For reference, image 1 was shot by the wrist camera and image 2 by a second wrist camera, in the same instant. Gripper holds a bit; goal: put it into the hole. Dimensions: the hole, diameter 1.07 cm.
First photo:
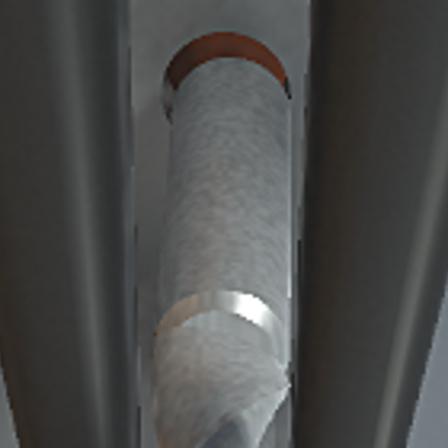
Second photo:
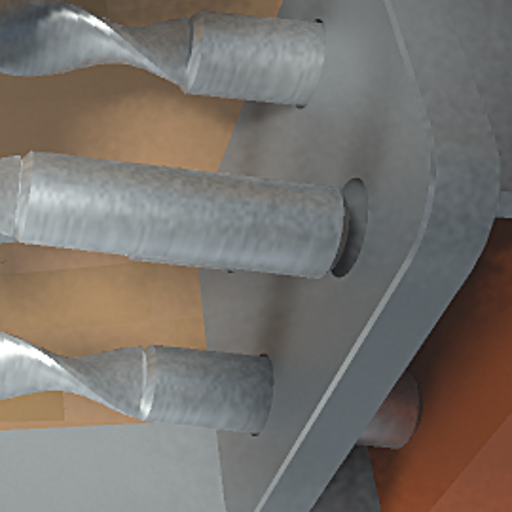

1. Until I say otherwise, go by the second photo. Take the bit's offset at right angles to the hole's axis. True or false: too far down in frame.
True

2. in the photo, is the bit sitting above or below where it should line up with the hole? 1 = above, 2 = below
2
